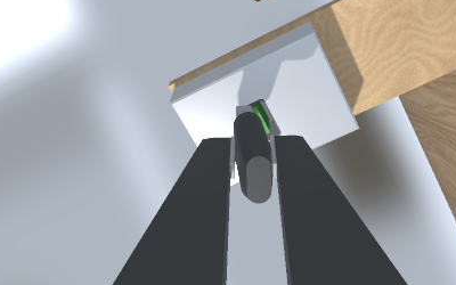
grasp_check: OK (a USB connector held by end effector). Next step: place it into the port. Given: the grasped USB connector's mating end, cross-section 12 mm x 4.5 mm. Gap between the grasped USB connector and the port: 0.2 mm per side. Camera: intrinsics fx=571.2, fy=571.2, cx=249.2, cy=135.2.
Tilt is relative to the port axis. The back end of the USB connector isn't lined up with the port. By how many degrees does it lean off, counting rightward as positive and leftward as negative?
+6°

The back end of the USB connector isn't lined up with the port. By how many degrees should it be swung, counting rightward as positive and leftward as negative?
-6°

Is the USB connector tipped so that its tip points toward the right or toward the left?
Its tip points toward the left.

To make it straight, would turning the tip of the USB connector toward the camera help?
Yes

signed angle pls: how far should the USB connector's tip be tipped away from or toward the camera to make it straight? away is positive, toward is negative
-2°

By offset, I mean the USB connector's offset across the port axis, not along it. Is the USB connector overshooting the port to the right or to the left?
left

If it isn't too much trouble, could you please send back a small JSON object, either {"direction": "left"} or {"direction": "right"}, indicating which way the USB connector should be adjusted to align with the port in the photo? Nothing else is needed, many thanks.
{"direction": "right"}

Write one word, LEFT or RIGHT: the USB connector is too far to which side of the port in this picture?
LEFT

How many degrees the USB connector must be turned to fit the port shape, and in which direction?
25° counterclockwise
